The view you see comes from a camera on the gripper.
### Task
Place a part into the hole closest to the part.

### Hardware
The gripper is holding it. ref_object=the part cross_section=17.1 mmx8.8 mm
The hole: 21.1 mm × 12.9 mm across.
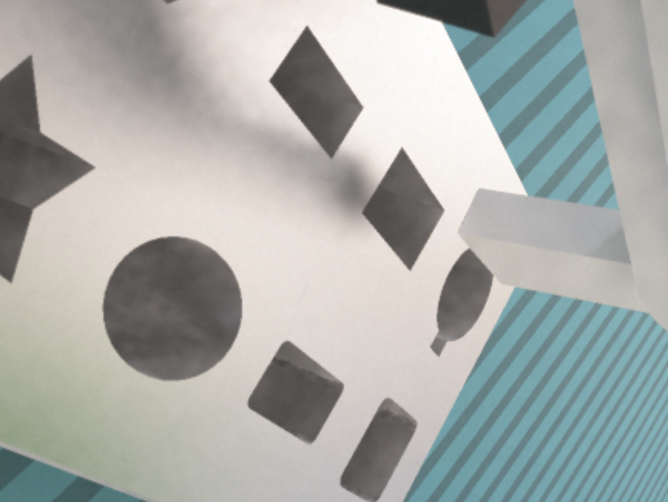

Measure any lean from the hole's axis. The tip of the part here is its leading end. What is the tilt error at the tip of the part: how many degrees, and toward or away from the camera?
8° away from the camera

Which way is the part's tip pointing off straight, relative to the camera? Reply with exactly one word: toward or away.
away

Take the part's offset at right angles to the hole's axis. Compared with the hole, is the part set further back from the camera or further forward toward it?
Further back

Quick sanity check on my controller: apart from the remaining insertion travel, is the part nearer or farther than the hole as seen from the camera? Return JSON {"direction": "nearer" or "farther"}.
{"direction": "farther"}

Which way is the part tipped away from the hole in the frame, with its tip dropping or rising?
dropping

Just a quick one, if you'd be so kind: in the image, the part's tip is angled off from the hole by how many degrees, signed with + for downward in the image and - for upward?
+8°

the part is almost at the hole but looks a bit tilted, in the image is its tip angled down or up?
its tip is angled down.
